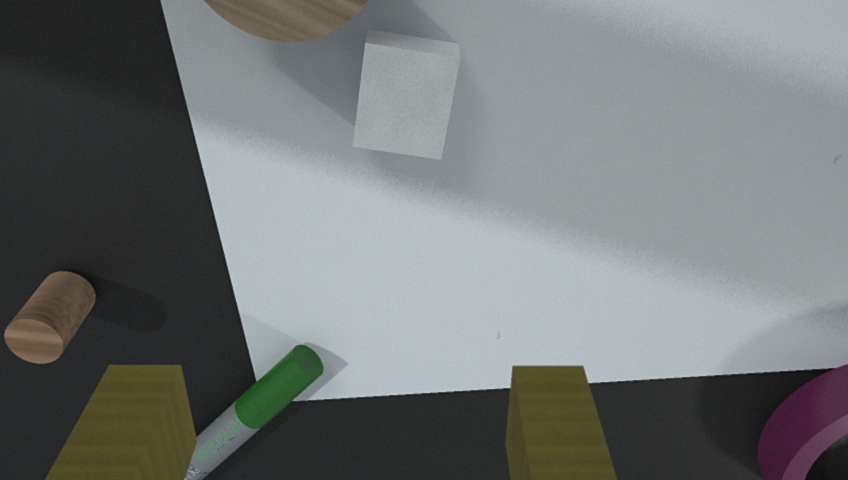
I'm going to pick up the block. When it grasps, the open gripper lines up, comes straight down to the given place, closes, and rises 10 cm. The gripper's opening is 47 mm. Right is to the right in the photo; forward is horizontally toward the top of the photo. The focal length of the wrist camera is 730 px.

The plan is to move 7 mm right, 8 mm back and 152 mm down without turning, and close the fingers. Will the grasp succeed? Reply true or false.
true

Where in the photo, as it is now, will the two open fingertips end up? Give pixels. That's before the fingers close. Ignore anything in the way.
(338, 102) and (480, 103)

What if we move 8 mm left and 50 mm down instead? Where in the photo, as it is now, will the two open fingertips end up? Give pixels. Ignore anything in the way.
(218, 234) and (446, 235)

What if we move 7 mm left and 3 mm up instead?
(137, 418) and (464, 419)
